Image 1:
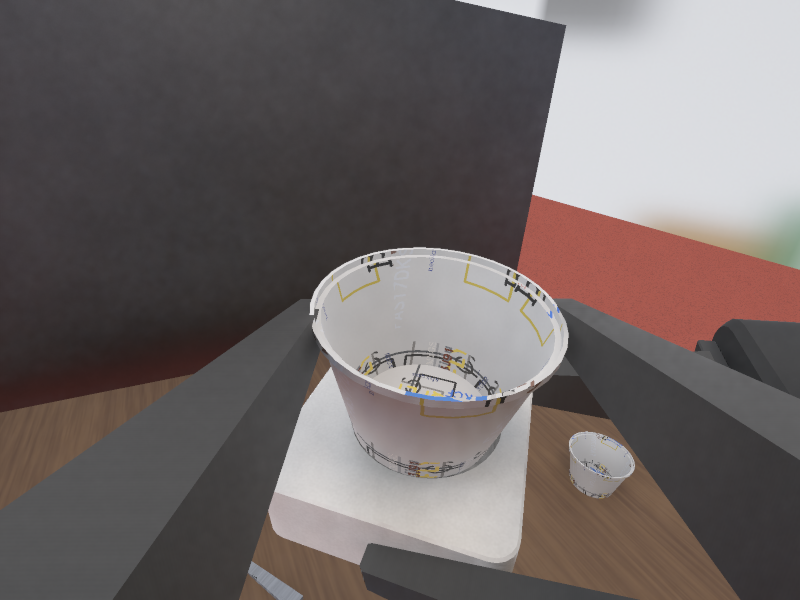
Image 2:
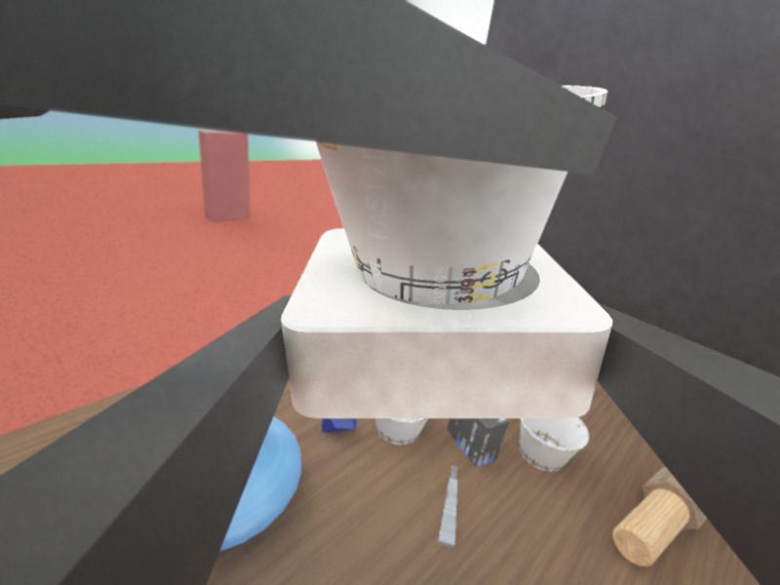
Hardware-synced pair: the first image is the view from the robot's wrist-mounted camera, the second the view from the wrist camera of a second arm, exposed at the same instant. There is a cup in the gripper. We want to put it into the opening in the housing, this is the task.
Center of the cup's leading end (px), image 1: [422, 413]
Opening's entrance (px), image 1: [426, 412]
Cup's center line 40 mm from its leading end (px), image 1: [438, 306]
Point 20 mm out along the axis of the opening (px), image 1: [429, 362]
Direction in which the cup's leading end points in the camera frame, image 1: [-0.06, 0.82, 0.57]
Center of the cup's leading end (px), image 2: [439, 262]
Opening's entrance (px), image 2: [447, 269]
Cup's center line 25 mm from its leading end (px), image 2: [442, 164]
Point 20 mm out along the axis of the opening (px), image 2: [452, 192]
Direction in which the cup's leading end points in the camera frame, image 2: [0.03, 0.87, 0.49]
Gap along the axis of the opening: 1.7 mm
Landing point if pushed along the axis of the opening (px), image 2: [438, 268]
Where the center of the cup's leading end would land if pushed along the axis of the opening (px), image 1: [422, 417]

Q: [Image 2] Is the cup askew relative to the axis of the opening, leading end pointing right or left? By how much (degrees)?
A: Right, 1°

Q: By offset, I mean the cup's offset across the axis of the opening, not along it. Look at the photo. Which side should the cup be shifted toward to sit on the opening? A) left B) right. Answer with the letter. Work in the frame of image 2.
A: B

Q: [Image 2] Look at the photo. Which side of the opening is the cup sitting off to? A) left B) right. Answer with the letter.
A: A

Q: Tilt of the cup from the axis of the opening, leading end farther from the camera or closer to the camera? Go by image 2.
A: Farther

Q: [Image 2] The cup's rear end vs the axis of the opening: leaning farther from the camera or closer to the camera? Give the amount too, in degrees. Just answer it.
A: Closer, 4°
